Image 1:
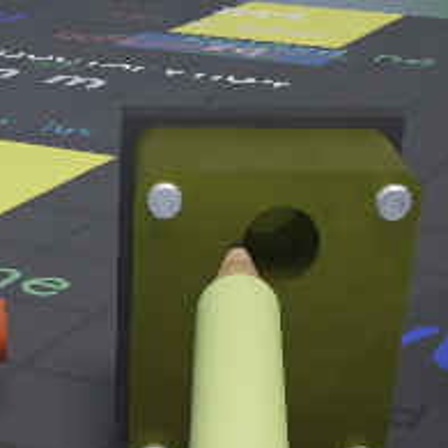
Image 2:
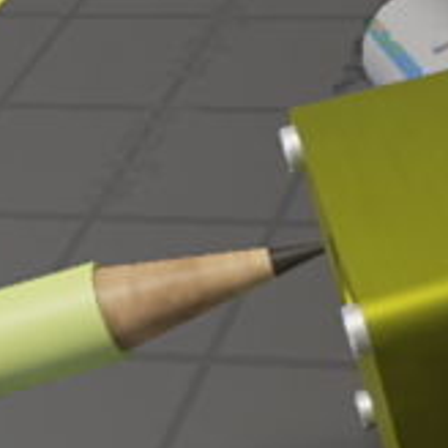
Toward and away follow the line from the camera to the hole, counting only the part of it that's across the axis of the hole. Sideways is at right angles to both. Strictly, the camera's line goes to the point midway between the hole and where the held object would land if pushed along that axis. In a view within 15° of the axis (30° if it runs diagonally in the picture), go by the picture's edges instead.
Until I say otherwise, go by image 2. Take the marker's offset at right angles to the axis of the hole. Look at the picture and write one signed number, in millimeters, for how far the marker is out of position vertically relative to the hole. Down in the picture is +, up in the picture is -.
-5.7 mm
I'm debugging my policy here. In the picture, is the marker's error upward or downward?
Upward
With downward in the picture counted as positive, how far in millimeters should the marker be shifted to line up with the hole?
+5.7 mm
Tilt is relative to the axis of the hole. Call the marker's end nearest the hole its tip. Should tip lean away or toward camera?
away
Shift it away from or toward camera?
Toward
